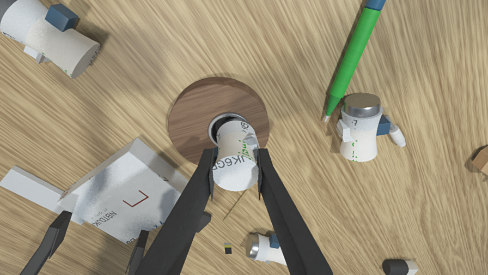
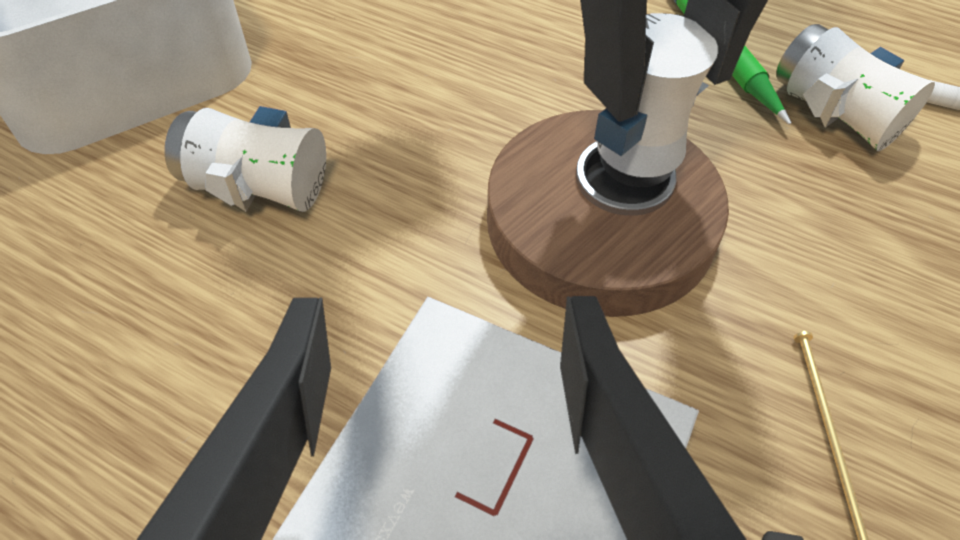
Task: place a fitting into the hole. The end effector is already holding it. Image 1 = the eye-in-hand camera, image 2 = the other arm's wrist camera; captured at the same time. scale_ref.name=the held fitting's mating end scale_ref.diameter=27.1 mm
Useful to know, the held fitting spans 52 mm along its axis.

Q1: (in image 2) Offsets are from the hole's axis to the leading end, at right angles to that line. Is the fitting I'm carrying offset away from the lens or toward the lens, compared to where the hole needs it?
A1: It's offset away from the lens.
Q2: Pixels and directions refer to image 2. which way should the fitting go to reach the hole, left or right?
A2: left
